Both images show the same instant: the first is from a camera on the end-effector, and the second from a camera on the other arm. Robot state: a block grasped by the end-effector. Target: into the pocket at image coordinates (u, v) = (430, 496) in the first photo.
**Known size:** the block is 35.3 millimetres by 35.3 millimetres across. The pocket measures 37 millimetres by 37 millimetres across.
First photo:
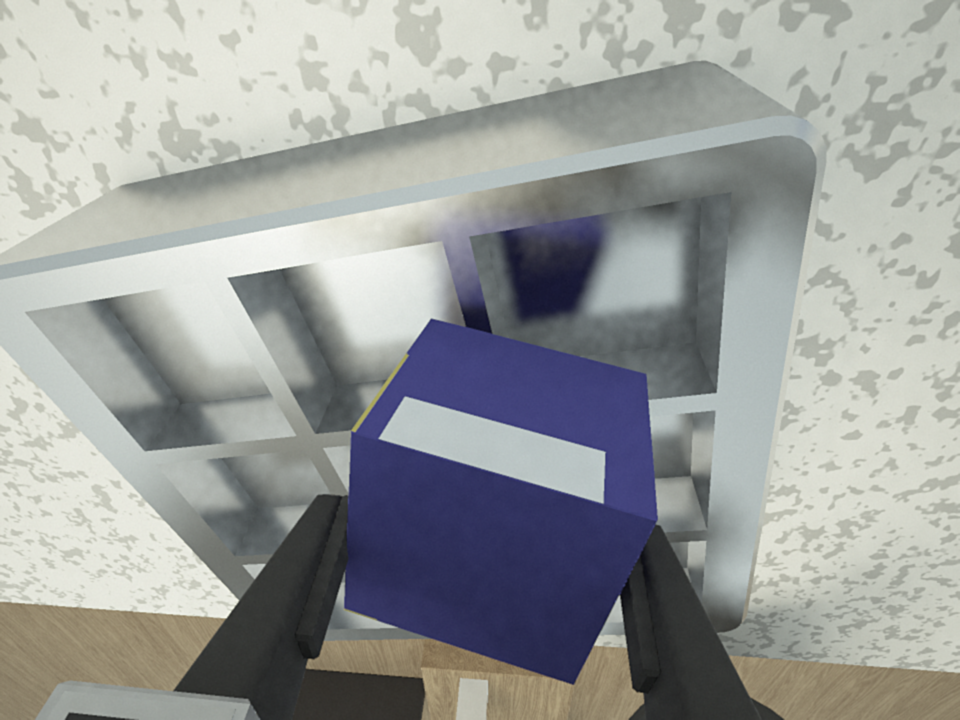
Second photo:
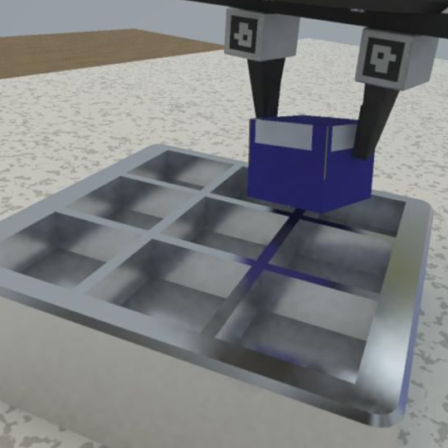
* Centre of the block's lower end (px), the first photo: [514, 429]
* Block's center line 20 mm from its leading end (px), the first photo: [491, 512]
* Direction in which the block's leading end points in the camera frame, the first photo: [0.22, -0.49, 0.84]
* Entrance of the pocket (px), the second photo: [227, 224]
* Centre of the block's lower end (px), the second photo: [309, 197]
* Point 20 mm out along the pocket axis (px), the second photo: [231, 175]
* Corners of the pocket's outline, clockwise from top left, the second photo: [158, 233], [205, 196], [289, 216], [256, 260]
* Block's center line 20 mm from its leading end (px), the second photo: [312, 147]
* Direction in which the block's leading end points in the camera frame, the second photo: [-0.03, 0.97, 0.24]
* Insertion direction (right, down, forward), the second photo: [-0.09, 0.91, 0.41]
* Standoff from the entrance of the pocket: 7 mm
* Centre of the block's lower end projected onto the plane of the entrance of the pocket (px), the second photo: [307, 213]
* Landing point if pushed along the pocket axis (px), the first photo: [515, 402]

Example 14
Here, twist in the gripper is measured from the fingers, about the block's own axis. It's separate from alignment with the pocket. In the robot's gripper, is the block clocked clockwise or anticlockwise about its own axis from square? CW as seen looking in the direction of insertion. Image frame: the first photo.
Clockwise

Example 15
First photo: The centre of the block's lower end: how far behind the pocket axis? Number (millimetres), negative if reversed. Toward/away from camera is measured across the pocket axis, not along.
-32

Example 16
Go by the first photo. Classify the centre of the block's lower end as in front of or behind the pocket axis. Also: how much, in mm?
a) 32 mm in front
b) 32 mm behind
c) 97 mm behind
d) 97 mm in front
a

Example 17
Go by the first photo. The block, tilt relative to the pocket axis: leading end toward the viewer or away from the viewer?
Away

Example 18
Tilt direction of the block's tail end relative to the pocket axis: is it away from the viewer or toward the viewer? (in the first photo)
Toward

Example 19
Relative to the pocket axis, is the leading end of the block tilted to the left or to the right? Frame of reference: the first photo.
Right

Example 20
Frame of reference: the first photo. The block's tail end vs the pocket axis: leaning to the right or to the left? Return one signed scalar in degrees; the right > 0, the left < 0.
-9

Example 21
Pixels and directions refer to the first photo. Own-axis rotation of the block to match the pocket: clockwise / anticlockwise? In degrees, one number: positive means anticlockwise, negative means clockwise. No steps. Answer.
21

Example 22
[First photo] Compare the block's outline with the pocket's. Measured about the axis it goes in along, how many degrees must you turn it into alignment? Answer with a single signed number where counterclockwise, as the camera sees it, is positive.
+21 degrees

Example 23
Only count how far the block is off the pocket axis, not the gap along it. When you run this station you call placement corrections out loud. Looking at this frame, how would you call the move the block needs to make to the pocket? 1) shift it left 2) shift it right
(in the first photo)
1

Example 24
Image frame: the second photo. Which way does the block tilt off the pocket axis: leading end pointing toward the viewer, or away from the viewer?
Toward
